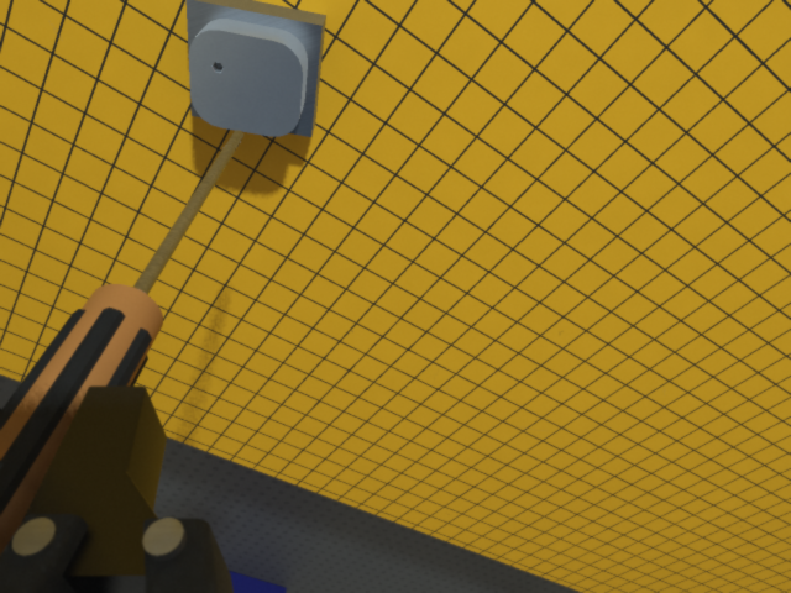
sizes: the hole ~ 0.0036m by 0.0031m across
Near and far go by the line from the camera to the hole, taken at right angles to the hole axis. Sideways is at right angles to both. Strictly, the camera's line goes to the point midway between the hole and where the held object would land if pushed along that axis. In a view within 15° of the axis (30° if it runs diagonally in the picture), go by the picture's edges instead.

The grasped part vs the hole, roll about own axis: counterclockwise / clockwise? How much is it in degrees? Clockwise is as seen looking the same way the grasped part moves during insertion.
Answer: Hard to tell from this view: probably between 12° clockwise and 24° counterclockwise. I'd look again from closer, or from another side.
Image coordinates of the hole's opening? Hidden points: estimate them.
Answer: x=217, y=67
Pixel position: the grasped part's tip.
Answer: x=239, y=134
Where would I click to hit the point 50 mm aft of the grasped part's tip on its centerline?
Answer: x=180, y=227
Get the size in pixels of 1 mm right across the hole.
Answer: 3.1
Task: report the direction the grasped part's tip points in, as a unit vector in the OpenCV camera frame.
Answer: [0.07, -0.64, 0.76]
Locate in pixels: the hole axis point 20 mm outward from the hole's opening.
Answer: x=202, y=89
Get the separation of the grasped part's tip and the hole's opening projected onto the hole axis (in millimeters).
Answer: 50.2 mm
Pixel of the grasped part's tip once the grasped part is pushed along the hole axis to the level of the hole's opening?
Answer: x=270, y=72
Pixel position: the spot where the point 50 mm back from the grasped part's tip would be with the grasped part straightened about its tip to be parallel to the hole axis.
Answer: x=191, y=230
